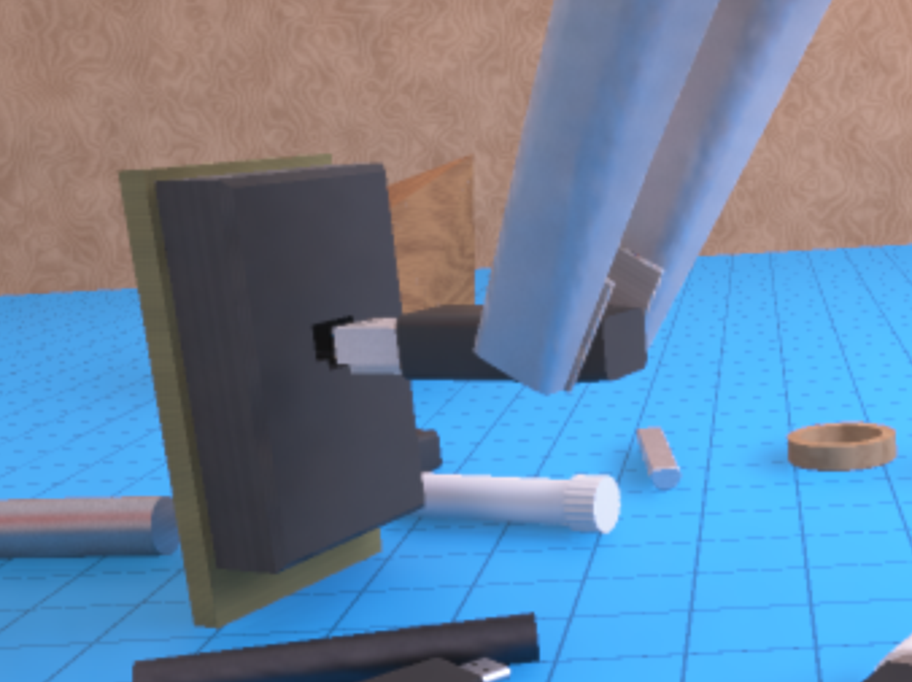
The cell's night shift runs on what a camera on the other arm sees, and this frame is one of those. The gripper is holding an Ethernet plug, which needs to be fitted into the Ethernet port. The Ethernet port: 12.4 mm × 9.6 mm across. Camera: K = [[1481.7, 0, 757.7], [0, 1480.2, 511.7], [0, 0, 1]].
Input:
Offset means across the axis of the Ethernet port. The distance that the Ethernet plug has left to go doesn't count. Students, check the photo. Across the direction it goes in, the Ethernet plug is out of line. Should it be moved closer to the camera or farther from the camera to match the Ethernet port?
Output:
Farther

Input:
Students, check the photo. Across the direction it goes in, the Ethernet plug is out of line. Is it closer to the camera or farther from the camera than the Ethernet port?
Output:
Closer
